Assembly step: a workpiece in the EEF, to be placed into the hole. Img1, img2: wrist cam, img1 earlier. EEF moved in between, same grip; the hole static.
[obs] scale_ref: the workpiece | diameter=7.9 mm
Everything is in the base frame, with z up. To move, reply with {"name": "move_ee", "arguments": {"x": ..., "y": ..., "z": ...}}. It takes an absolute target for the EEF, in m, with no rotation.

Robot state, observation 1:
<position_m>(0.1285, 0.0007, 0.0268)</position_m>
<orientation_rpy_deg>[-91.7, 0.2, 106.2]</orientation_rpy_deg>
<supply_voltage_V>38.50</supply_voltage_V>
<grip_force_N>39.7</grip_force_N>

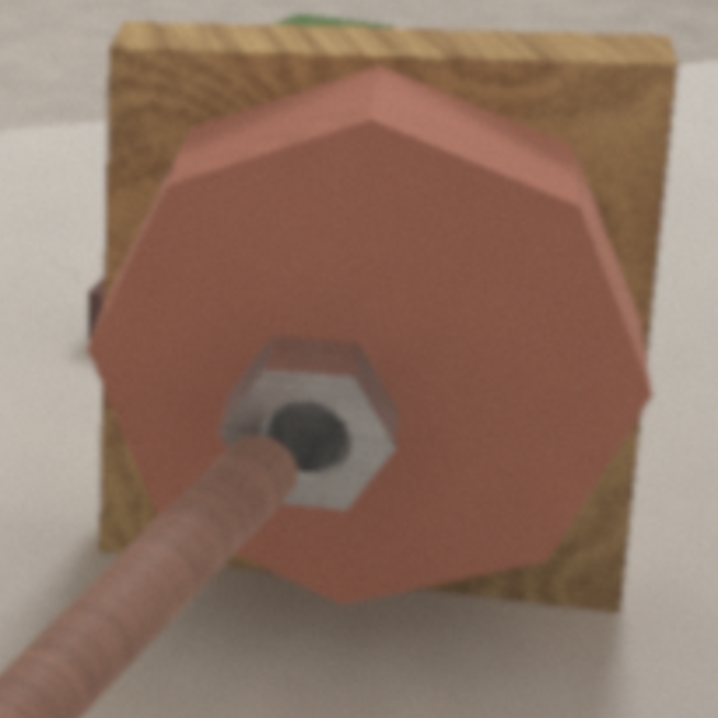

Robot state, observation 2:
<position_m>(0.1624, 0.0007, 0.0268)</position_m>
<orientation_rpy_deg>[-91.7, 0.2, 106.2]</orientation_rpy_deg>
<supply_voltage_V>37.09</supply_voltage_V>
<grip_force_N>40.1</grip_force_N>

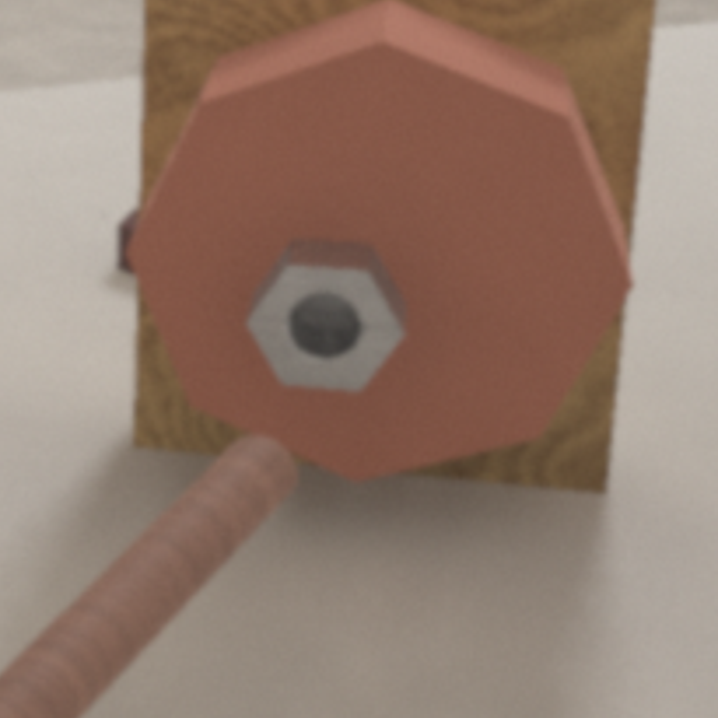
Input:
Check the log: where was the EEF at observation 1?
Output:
(0.1285, 0.0007, 0.0268)
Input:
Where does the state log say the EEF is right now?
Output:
(0.1624, 0.0007, 0.0268)
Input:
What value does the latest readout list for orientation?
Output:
[-91.7, 0.2, 106.2]
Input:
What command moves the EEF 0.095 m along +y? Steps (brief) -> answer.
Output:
Now at (0.1624, 0.0007, 0.0268)
Move by (0.0000, 0.0950, 0.0000)
x: 0.1624 + 0.0000 = 0.1624
y: 0.0007 + 0.0950 = 0.0957
z: 0.0268 + 0.0000 = 0.0268
=> {"name": "move_ee", "arguments": {"x": 0.1624, "y": 0.0957, "z": 0.0268}}
